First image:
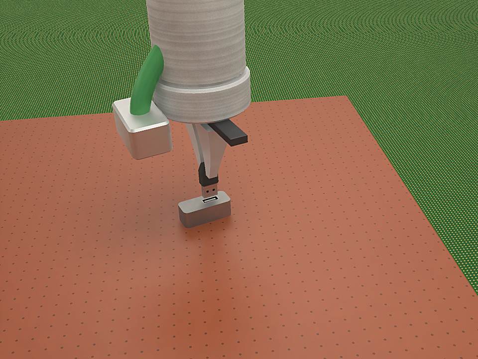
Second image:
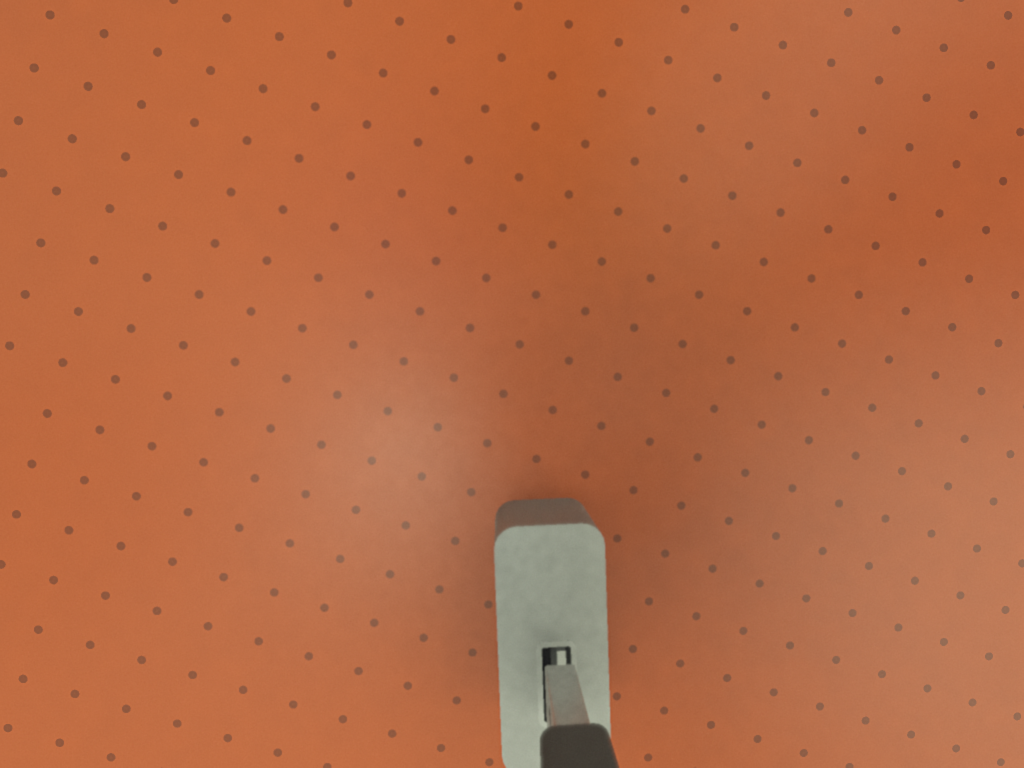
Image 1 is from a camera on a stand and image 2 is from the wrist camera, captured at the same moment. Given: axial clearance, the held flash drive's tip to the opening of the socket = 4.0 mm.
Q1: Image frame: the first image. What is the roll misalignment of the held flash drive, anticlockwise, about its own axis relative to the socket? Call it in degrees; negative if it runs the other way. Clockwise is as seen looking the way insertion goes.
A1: 0.0
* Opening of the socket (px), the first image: (210, 199)
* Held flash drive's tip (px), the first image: (209, 195)
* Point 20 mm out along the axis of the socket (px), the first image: (208, 178)
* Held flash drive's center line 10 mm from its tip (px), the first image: (209, 184)
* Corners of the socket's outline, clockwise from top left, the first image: (202, 200), (216, 196), (218, 198), (204, 203)
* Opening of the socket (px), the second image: (557, 684)
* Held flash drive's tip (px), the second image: (561, 703)
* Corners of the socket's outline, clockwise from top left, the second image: (541, 647), (570, 645), (573, 720), (544, 722)
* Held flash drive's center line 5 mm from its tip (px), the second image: (566, 730)
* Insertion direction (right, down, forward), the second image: [-0.03, -0.03, 1.00]
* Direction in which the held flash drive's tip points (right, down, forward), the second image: [-0.03, -0.02, 1.00]
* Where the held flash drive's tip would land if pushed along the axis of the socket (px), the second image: (557, 683)
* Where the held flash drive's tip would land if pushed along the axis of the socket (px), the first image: (210, 199)
